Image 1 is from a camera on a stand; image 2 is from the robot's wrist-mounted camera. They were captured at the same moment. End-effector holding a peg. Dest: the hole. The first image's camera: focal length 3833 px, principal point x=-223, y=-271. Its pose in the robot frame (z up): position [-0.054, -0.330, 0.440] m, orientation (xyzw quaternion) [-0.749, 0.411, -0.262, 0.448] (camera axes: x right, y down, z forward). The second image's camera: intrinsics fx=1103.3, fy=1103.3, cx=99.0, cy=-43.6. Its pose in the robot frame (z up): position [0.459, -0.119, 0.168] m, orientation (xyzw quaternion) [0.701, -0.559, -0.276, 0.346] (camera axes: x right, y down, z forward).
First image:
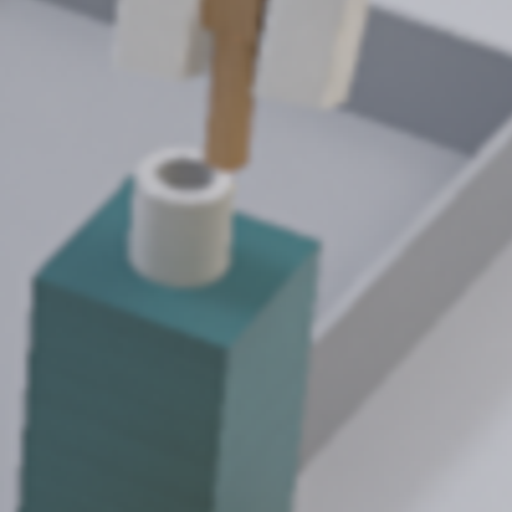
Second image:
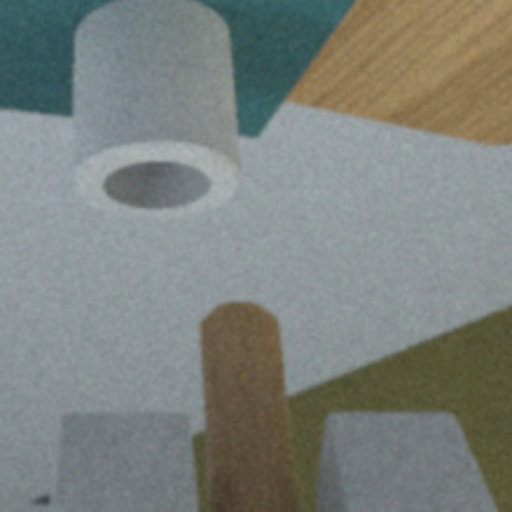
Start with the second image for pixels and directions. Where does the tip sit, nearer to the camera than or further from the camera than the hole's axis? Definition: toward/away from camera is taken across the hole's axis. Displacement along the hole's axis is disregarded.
Further

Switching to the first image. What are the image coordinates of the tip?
x=225, y=165

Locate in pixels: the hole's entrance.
x=185, y=174

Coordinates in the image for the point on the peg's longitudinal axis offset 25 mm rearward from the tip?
x=239, y=14

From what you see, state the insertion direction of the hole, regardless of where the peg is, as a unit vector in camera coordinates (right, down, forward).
[-0.02, 0.89, 0.46]

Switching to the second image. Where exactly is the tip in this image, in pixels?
x=238, y=310

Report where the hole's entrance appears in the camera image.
x=156, y=186

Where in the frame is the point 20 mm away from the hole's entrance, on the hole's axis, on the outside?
x=165, y=436

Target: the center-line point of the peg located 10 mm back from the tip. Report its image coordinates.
x=247, y=434

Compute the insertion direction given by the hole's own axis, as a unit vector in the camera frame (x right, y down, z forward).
[0.00, -0.79, 0.61]

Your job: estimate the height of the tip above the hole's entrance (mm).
8 mm

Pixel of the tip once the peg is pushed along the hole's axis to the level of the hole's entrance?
x=231, y=222

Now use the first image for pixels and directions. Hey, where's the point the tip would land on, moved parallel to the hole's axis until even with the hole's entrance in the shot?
x=221, y=211
